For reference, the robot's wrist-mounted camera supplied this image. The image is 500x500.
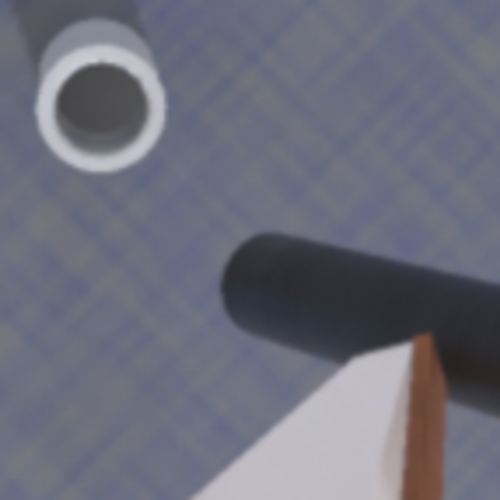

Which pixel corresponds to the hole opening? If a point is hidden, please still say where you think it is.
(101, 108)

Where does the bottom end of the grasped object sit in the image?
(269, 285)

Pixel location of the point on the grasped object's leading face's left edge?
(220, 289)

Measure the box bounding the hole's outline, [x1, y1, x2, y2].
[54, 62, 148, 154]

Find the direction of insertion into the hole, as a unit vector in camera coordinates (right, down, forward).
[-0.15, -0.10, 0.98]

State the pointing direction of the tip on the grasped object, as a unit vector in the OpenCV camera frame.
[-0.46, 0.00, 0.89]

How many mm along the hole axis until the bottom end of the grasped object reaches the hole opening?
Unclear when looking along the axis: about 27 to 53 mm. A look from the side would settle it.

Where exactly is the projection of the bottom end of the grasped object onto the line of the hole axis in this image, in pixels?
(109, 171)

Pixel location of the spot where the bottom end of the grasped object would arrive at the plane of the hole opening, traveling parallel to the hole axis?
(238, 205)

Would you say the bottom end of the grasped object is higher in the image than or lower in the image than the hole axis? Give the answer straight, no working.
lower

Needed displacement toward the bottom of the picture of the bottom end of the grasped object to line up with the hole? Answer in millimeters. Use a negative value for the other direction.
-11

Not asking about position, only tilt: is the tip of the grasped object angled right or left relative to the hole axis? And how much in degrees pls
left, 19°

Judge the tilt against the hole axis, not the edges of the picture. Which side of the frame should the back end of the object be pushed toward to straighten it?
Left

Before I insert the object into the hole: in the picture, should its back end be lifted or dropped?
Dropped
